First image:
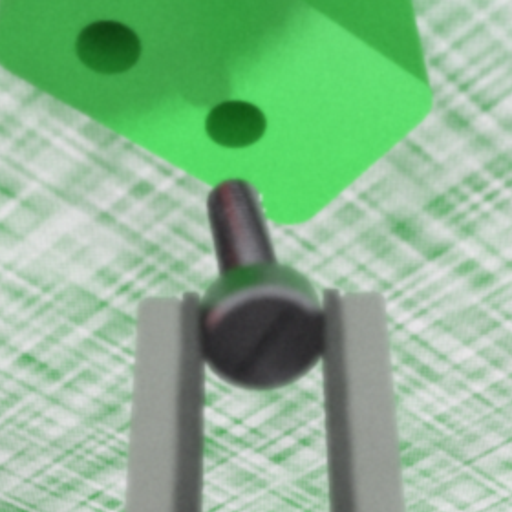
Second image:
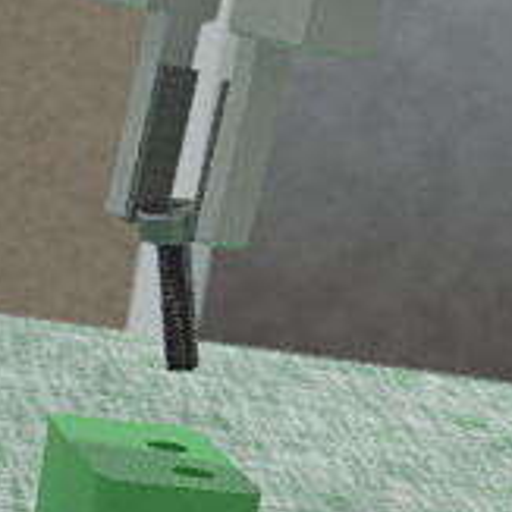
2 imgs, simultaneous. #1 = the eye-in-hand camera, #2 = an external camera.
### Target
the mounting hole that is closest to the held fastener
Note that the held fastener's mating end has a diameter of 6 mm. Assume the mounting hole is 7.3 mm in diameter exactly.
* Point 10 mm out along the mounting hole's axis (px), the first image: [237, 182]
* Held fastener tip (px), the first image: [233, 201]
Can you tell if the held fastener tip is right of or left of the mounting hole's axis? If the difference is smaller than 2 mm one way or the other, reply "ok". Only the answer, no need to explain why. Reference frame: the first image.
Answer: ok
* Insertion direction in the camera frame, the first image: [-0.01, -0.72, 0.69]
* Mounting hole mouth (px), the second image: [167, 446]
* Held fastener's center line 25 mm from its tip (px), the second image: [171, 221]
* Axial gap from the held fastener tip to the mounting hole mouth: 14 mm
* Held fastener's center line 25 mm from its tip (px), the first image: [261, 328]
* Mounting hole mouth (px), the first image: [235, 124]
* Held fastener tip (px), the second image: [181, 367]
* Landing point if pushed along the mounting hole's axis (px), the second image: [168, 447]
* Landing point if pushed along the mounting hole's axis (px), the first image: [230, 121]
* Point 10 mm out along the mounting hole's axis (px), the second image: [177, 387]
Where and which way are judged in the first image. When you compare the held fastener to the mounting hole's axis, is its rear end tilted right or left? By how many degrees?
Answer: Right, 5 deg
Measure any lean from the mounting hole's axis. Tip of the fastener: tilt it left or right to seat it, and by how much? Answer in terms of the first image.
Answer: Right by 5°
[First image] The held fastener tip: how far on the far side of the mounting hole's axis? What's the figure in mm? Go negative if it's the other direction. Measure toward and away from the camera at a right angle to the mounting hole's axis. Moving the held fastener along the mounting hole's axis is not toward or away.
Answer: 0
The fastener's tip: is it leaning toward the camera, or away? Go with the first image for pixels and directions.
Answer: away
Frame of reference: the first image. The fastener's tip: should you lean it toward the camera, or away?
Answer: toward
